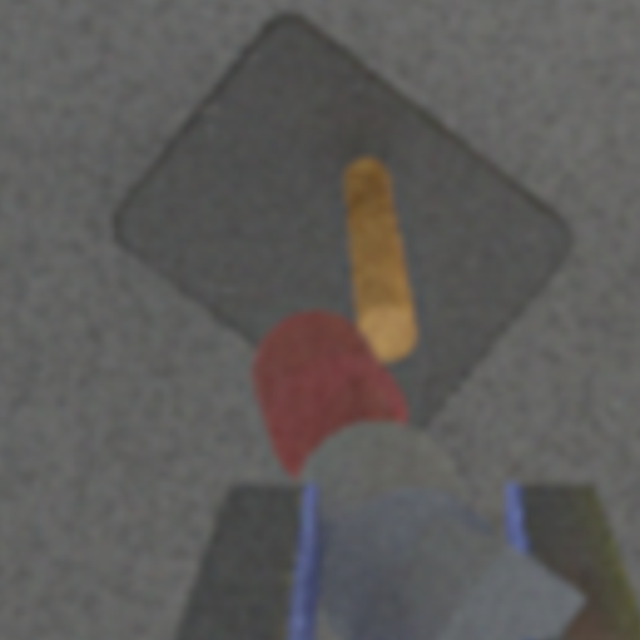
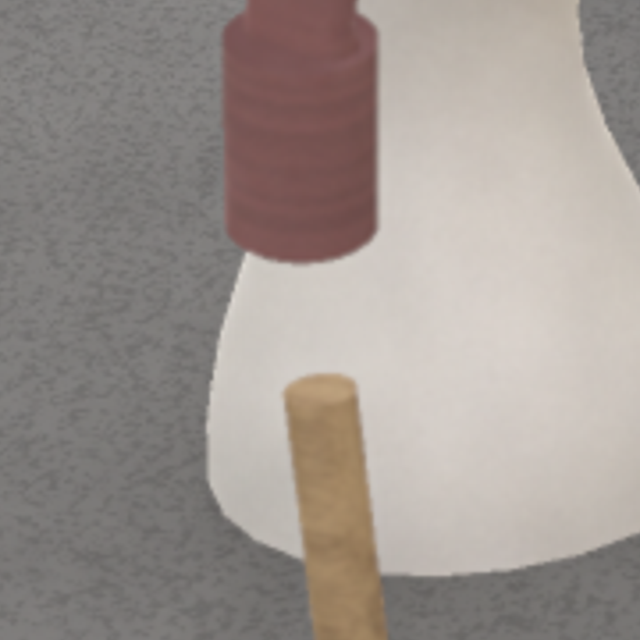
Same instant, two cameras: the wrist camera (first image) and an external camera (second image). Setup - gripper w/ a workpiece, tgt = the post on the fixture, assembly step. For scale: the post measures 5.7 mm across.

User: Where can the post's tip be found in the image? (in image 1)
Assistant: [387, 333]
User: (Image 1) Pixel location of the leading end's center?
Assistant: [314, 372]
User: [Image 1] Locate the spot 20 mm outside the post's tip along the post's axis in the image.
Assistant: [397, 411]
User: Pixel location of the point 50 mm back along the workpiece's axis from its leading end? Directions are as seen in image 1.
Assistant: [406, 566]
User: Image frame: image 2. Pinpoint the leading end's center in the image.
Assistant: [302, 226]
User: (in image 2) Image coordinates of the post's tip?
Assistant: [319, 389]
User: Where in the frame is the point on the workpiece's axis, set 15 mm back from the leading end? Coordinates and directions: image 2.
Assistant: [300, 56]
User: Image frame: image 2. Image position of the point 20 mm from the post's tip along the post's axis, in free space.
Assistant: [289, 152]
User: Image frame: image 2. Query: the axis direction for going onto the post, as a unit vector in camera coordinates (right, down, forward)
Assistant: [0.05, 0.89, 0.45]
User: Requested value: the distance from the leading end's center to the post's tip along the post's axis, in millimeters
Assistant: 11 mm
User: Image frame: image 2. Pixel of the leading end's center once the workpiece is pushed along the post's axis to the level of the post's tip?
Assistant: [317, 348]
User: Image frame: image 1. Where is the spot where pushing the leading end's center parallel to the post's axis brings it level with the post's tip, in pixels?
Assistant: [313, 333]
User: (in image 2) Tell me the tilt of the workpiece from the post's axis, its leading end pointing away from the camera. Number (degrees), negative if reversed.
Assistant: 6.7
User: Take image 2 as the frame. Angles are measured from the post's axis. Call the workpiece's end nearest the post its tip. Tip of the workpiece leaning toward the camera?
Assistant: No
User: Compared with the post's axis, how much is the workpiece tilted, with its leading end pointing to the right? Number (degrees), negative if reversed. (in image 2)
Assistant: -5.7
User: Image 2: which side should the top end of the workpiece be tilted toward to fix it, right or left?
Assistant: left
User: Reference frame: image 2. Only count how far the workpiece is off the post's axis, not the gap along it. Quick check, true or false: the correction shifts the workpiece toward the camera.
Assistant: True
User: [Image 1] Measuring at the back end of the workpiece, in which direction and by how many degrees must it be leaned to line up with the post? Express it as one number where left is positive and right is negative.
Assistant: +7.0°
